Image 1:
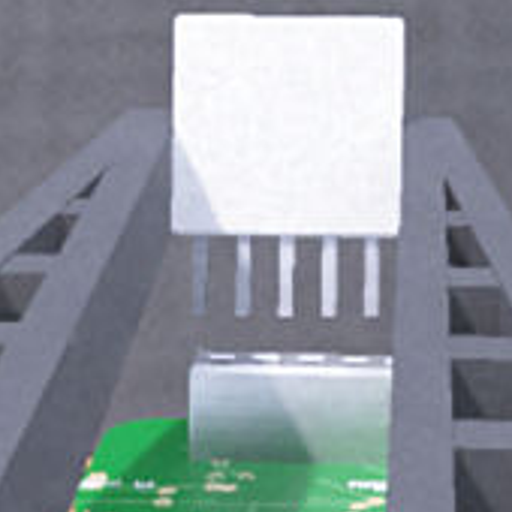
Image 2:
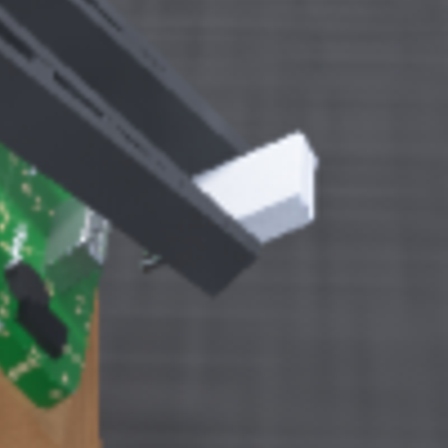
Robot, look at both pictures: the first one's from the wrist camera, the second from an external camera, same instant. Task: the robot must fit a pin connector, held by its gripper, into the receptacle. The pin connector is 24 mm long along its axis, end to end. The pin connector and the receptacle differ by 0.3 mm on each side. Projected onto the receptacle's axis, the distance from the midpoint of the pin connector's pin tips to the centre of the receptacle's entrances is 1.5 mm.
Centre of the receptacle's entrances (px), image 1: [310, 360]
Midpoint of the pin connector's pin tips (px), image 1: [286, 315]
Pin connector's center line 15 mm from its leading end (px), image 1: [289, 133]
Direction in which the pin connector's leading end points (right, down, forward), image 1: [-0.01, 0.99, -0.10]
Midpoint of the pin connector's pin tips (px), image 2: [146, 243]
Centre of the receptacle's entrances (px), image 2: [100, 219]
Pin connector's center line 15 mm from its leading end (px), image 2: [244, 202]
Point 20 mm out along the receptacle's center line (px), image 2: [213, 137]
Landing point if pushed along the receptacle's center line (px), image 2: [137, 249]
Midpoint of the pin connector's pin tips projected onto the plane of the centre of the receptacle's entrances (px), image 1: [285, 334]
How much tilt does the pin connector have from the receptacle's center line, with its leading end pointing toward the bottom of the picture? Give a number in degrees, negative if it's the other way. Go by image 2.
-12.3
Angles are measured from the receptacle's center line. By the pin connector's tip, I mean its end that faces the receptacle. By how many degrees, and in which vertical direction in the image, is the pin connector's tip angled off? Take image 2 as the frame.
12.3° up
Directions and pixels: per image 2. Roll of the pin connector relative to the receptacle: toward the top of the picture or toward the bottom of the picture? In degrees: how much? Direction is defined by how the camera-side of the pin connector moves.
Down, 0.1°
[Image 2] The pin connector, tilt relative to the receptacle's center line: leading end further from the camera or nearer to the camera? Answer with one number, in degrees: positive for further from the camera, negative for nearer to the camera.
-5.2
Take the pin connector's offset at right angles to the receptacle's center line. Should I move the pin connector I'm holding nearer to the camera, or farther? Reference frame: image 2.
I should move it nearer.
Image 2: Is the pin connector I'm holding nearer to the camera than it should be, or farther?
It's farther than it should be.
